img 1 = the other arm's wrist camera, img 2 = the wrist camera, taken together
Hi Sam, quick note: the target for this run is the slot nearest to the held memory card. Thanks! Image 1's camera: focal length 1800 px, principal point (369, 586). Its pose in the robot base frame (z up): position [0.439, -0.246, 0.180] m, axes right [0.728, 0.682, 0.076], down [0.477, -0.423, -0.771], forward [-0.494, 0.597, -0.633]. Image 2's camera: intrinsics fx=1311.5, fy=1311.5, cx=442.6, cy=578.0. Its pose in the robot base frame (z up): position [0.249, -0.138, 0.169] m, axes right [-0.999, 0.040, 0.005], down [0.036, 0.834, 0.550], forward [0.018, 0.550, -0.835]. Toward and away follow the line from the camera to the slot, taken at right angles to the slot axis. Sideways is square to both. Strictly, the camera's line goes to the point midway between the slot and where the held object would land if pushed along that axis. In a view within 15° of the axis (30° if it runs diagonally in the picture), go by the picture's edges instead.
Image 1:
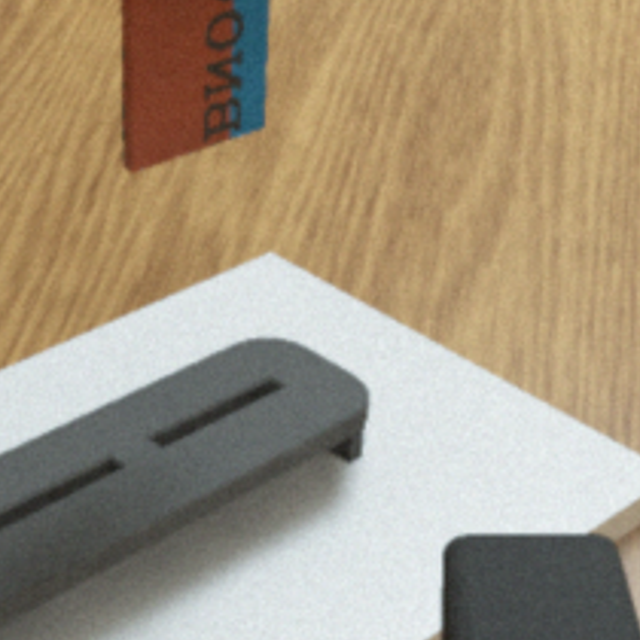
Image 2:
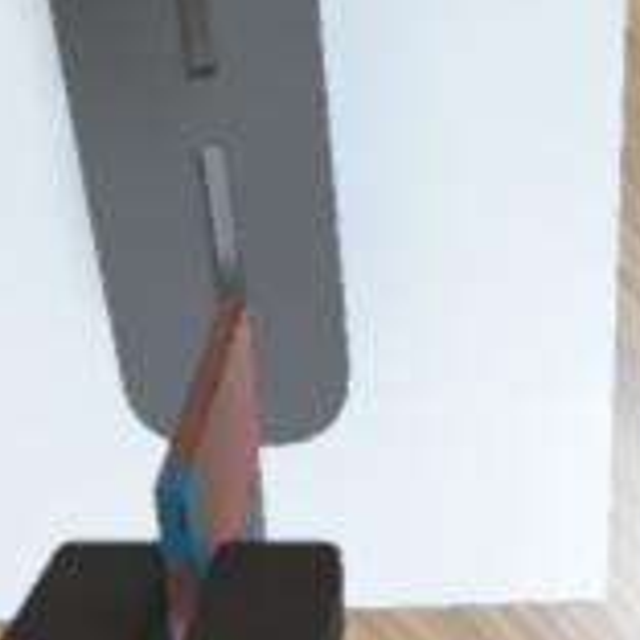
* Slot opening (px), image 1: (217, 410)
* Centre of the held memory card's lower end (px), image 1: (195, 148)
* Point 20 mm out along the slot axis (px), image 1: (220, 295)
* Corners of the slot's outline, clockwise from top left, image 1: (149, 437), (269, 378), (282, 385), (162, 445)
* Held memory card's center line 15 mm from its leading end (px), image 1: (197, 45)
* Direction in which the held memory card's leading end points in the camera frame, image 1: [-0.08, 0.77, 0.63]
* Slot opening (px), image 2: (225, 261)
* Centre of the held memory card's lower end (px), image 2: (246, 429)
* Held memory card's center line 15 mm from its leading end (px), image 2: (223, 517)
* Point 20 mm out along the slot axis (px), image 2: (198, 330)
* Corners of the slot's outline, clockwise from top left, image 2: (196, 150), (223, 148), (250, 362), (226, 363)
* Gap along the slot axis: 4.0 cm
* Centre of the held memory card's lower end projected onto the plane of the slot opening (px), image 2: (288, 268)
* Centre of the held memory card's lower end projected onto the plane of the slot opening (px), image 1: (191, 388)
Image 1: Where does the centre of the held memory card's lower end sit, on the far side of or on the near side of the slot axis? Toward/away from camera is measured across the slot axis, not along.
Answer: Far side
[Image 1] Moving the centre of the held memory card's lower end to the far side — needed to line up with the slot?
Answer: No
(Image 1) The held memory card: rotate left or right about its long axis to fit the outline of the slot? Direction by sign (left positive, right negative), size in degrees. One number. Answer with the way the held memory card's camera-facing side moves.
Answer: -2
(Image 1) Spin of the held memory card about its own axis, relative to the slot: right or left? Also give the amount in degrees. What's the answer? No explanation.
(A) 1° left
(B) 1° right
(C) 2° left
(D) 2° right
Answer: C
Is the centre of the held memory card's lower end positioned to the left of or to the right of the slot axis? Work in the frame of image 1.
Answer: Left
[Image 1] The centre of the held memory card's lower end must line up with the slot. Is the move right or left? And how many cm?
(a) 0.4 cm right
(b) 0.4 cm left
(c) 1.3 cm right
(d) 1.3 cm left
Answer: a
